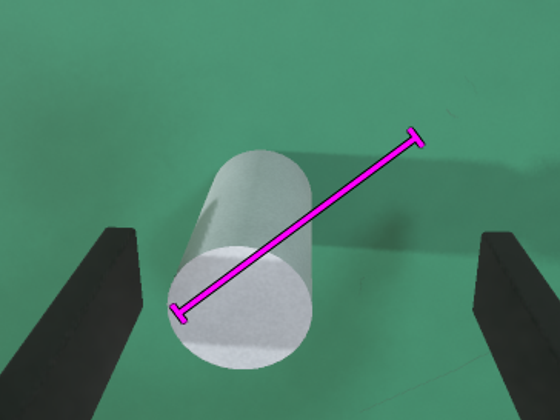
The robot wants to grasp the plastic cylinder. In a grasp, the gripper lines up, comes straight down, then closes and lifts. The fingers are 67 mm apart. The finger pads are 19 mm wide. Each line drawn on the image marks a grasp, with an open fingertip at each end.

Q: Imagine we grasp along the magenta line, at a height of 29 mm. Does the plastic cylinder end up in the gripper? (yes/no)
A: yes
